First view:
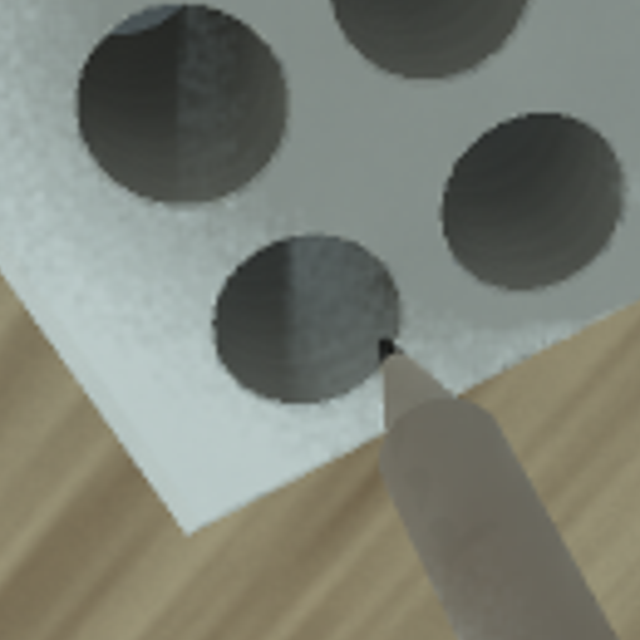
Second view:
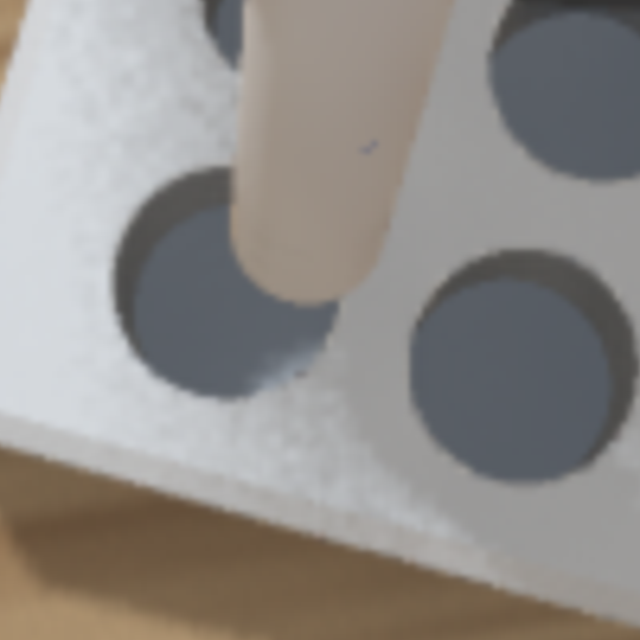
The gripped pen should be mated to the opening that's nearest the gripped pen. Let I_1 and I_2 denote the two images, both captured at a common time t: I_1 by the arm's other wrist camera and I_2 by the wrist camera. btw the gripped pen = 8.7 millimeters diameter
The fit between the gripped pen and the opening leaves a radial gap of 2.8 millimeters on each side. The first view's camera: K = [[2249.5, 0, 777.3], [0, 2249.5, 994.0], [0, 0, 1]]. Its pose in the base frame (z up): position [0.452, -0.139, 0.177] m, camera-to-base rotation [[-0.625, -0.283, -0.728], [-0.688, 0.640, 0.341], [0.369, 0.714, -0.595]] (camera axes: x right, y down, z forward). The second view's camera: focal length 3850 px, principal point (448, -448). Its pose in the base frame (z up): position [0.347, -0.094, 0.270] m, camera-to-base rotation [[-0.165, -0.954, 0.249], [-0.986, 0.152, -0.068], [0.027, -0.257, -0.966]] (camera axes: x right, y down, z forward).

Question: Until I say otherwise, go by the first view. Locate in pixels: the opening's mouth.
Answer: (309, 324)
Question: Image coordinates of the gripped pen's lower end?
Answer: (384, 342)
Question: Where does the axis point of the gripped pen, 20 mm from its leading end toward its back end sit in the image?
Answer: (456, 482)
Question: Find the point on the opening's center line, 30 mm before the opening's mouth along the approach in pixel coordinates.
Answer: (420, 565)
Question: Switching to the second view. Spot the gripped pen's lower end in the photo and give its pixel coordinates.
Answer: (300, 273)
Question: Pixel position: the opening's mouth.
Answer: (227, 281)
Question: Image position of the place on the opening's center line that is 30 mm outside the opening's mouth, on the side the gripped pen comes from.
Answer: (211, 240)
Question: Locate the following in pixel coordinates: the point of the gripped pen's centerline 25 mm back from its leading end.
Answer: (313, 198)
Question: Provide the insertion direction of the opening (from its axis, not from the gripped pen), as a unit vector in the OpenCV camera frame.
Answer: [-0.03, 0.26, 0.97]
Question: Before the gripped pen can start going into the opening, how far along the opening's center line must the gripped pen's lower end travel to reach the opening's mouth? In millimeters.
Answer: 7.9 mm
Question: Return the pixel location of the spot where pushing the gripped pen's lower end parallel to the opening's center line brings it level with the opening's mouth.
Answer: (301, 283)
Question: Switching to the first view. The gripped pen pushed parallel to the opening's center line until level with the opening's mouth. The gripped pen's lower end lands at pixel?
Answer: (355, 284)
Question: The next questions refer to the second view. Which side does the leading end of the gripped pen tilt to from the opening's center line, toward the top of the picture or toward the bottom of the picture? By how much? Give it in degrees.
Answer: 5° down
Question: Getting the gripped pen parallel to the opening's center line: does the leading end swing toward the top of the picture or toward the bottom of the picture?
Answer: Up
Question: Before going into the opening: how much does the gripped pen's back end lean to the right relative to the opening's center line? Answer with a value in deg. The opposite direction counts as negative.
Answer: 2
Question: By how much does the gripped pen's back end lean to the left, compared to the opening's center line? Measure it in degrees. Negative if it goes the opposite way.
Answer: -2
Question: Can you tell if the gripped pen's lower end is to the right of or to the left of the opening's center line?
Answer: Right
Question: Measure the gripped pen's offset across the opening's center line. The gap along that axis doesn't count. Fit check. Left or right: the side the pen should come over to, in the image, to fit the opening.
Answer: Left
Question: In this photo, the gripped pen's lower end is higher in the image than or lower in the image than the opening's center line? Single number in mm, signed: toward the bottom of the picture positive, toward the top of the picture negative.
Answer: 0.1
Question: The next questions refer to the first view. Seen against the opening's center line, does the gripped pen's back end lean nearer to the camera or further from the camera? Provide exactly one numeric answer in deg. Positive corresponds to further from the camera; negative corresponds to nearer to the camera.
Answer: -5
